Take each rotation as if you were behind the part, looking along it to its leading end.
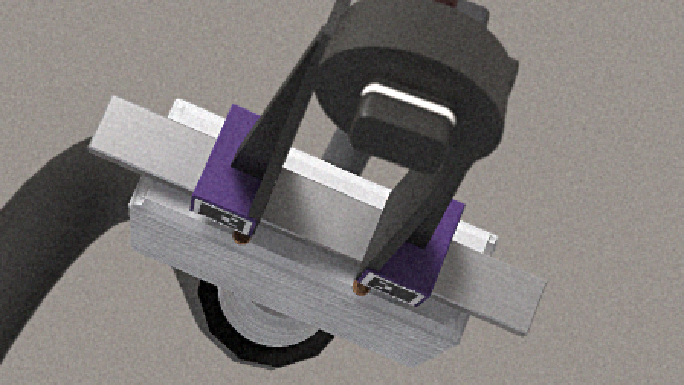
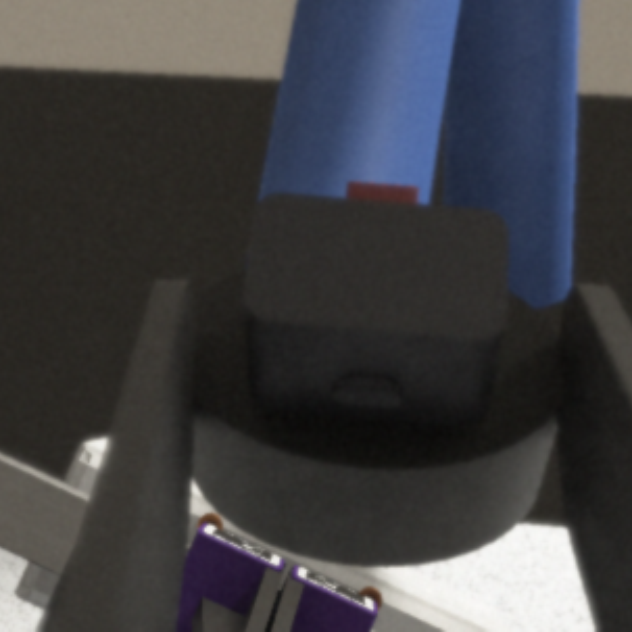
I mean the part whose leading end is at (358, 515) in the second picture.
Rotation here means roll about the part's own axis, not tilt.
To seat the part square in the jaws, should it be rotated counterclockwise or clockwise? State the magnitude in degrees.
5° counterclockwise
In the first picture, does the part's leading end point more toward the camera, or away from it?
Toward
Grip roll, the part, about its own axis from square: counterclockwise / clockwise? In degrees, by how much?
5° clockwise
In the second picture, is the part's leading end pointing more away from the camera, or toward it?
Away
